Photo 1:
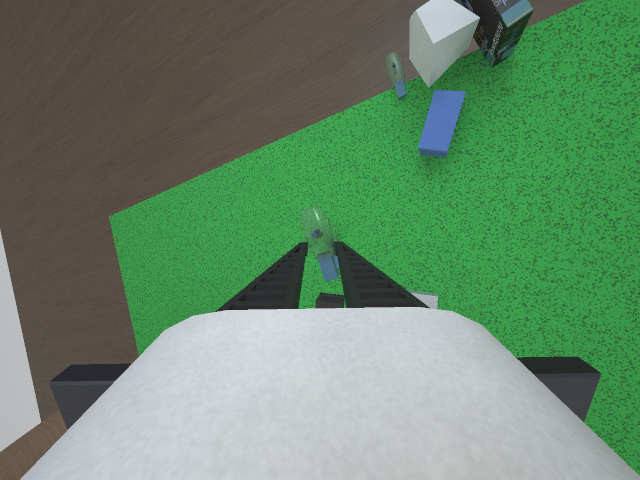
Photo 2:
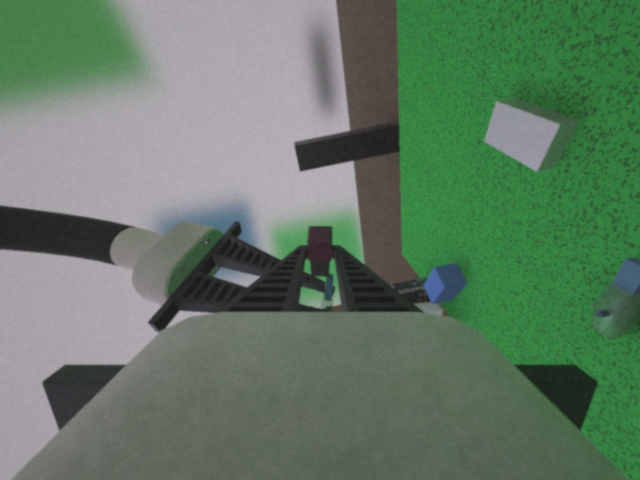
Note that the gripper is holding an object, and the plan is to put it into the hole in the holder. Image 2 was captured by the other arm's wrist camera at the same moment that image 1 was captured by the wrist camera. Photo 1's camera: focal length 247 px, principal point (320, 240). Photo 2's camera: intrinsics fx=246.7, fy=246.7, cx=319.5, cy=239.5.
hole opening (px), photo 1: (330, 297)
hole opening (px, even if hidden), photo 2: (320, 267)
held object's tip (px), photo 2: (330, 277)

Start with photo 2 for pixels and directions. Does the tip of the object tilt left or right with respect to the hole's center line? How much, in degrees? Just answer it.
right, 5 degrees

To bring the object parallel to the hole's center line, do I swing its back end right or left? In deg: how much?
right, 5 degrees

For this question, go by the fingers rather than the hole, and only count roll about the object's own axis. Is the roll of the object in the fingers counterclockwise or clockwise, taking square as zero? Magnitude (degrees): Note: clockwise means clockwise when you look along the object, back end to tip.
clockwise, 13 degrees
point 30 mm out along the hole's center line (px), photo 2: (321, 290)
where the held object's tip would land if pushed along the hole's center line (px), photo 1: (332, 293)
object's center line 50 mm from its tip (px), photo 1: (311, 211)

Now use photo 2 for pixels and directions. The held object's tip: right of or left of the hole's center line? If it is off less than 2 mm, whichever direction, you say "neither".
right

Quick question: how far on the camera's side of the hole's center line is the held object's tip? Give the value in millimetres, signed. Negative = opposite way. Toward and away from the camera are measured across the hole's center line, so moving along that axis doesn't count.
0.4
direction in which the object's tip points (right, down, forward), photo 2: [0.08, -0.88, -0.47]
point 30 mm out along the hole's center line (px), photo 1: (330, 256)
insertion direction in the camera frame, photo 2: [-0.02, -0.72, -0.69]

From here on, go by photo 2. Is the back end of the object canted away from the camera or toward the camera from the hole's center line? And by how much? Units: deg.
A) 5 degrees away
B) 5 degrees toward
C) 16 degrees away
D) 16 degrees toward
D

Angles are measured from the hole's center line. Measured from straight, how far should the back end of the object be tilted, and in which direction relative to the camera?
16°, away from the camera
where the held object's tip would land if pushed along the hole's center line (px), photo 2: (330, 268)
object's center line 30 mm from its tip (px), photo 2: (326, 306)
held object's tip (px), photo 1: (332, 278)

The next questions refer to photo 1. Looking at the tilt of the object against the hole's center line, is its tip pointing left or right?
right

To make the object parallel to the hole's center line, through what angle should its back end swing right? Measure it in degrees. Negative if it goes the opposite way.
16

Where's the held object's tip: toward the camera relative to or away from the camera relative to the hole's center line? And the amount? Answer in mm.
away, 7.1 mm
